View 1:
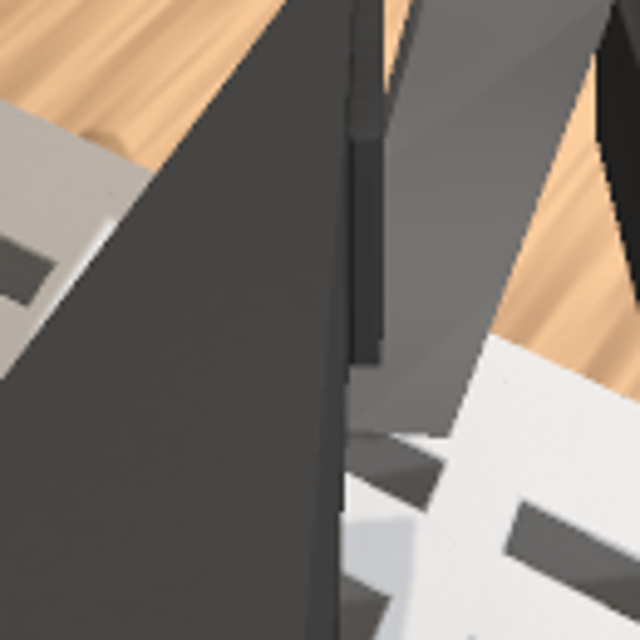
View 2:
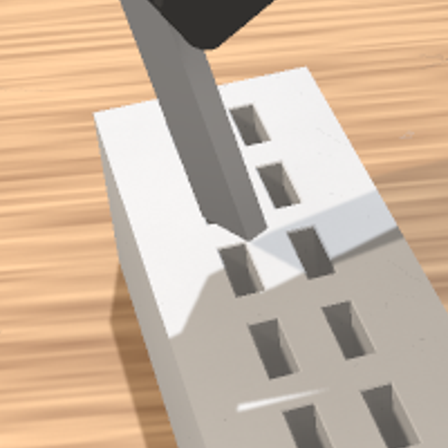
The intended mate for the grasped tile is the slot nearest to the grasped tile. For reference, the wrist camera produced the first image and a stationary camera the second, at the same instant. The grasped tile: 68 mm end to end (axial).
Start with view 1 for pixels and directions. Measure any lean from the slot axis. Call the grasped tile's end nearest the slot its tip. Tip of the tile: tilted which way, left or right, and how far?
6° to the left
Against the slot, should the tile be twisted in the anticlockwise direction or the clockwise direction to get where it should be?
clockwise
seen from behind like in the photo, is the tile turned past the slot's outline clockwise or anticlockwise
anticlockwise
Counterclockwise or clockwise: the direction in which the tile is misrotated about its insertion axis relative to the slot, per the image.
counterclockwise
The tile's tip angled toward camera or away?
toward
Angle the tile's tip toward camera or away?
away
